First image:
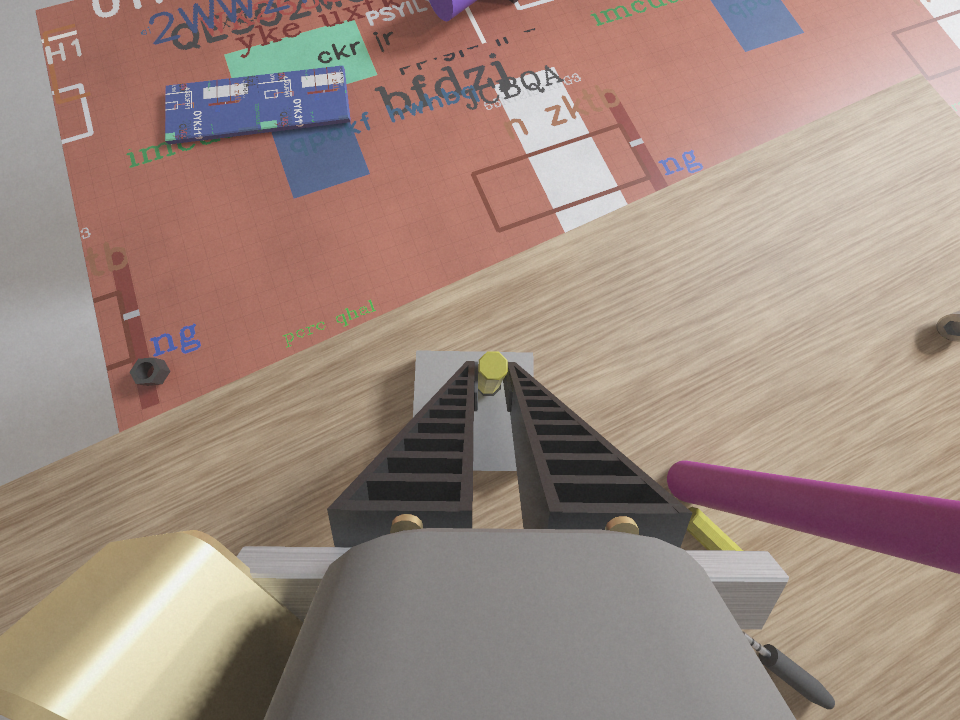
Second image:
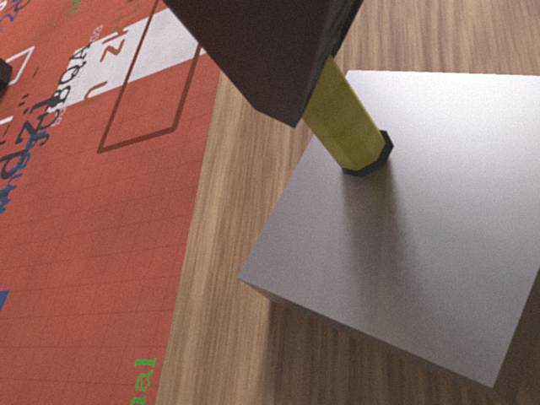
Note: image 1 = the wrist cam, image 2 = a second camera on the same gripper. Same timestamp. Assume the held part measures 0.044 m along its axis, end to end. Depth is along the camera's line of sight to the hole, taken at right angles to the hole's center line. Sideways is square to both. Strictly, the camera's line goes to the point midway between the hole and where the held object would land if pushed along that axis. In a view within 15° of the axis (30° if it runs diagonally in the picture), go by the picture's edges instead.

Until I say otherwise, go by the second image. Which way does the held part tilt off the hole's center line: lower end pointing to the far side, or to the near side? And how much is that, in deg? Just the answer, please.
0.2° to the far side
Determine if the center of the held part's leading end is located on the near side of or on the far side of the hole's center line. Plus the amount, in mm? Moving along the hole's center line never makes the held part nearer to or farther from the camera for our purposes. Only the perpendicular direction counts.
0 mm
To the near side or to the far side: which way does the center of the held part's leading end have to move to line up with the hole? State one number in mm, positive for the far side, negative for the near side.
0
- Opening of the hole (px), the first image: (488, 383)
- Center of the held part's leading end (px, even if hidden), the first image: (487, 382)
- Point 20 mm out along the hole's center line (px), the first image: (490, 376)
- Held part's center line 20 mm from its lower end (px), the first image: (489, 376)
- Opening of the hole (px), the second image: (364, 152)
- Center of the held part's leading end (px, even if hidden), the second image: (360, 149)
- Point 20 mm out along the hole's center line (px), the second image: (322, 93)
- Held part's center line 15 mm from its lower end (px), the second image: (329, 106)
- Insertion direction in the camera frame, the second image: [0.53, 0.49, 0.69]
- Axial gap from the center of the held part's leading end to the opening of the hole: 1 mm
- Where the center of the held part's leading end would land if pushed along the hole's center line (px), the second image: (363, 153)
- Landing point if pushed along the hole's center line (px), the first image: (487, 383)
